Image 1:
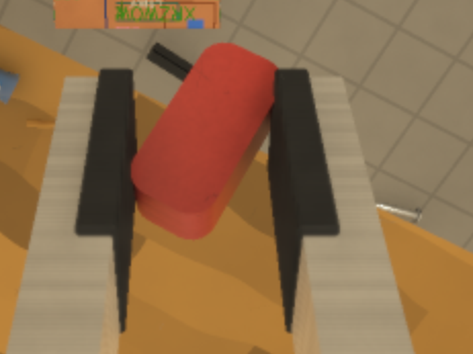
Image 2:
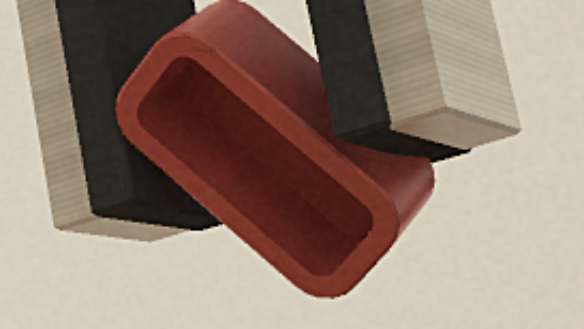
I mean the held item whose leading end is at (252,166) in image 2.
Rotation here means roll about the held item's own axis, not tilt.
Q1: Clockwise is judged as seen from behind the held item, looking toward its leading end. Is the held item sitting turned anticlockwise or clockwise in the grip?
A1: Clockwise
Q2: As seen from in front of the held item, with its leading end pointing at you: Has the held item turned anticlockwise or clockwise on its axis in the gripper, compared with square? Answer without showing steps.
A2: Anticlockwise
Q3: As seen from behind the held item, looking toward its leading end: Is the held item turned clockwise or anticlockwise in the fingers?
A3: Clockwise
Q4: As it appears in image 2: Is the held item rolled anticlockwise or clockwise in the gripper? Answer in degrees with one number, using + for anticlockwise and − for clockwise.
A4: +29
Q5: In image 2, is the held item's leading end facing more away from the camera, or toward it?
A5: Toward
